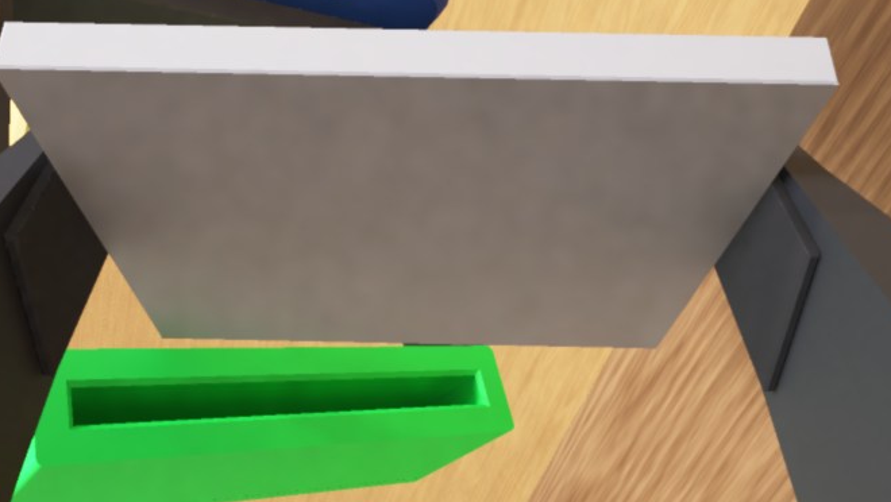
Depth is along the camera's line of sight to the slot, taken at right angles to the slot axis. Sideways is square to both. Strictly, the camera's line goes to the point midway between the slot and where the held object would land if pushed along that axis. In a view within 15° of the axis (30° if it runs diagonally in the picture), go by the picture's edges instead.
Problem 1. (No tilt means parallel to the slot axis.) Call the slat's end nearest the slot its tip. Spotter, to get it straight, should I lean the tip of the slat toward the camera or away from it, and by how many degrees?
Toward the camera, 29.4°

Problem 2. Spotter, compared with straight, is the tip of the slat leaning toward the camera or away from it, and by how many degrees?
Away from the camera, 29.4°

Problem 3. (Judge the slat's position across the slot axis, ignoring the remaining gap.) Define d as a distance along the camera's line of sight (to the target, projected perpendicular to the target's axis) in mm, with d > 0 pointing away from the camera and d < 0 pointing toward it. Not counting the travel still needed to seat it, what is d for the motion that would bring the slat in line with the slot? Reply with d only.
-5

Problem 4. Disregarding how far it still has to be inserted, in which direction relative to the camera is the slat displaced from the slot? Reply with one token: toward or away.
away

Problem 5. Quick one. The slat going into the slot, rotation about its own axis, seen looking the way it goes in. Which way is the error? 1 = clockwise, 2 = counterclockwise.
1

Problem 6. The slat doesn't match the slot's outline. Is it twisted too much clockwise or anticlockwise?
clockwise

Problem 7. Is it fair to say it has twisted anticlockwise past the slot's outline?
No
